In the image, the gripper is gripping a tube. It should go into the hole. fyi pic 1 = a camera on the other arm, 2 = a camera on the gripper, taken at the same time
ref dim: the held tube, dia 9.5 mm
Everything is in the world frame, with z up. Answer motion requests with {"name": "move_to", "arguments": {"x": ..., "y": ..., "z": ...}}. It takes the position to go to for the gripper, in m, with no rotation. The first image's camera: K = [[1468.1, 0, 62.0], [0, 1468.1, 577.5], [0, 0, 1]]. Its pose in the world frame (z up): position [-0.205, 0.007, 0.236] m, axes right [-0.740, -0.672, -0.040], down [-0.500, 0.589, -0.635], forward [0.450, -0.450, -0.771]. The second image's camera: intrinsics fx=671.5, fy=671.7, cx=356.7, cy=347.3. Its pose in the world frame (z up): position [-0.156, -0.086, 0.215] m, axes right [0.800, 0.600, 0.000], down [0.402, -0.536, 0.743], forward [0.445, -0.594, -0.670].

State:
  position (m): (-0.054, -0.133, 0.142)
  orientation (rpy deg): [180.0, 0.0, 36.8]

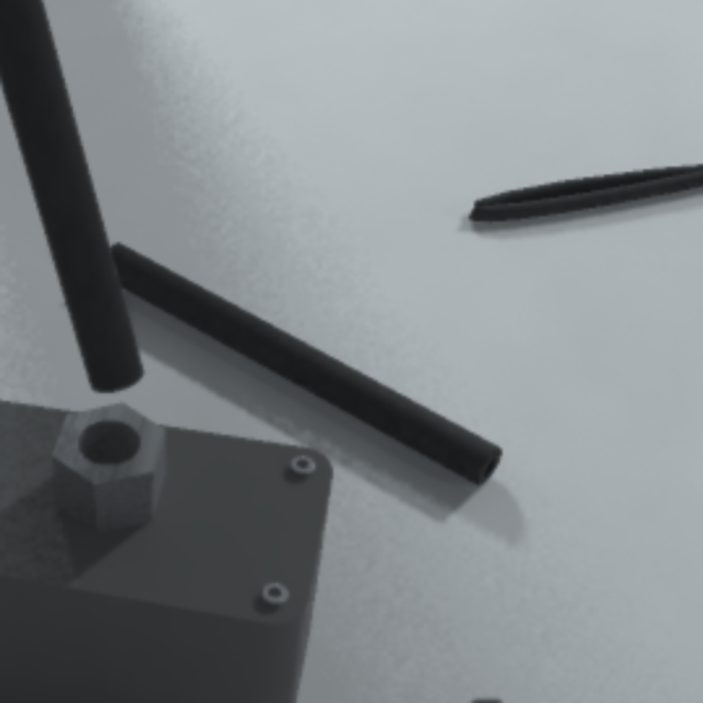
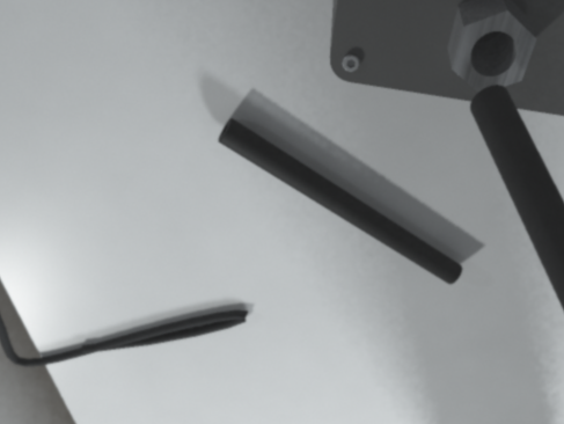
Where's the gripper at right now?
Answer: (-0.054, -0.133, 0.142)
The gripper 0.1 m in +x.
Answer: {"name": "move_to", "arguments": {"x": 0.046, "y": -0.133, "z": 0.142}}
